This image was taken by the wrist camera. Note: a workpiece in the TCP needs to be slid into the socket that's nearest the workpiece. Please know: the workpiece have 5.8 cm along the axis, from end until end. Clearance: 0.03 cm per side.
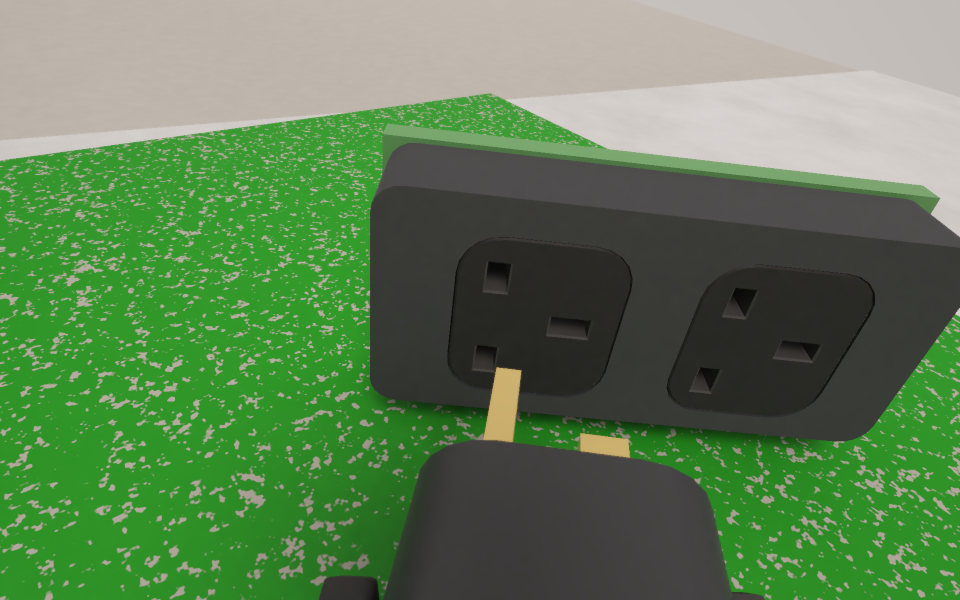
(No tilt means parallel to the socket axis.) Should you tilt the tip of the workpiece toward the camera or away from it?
toward
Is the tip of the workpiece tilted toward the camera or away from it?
away
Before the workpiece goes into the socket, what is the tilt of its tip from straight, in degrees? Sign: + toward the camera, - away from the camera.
-3.3°
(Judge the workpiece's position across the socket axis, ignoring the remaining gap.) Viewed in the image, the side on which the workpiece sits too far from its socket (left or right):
Right
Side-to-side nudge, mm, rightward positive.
-2.4 mm
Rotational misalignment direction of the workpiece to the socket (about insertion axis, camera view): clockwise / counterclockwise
counterclockwise
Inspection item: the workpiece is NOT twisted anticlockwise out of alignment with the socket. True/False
False
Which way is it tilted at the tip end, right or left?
right
